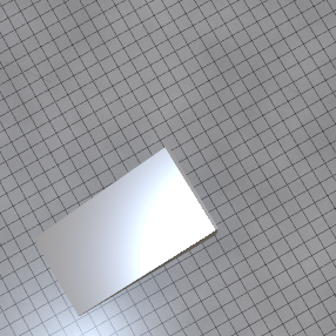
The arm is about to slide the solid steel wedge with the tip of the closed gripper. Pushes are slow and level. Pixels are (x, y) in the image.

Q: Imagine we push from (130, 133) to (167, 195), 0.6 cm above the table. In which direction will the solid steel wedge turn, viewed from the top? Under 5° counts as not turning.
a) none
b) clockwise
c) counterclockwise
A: b

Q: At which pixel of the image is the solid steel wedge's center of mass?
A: (142, 223)
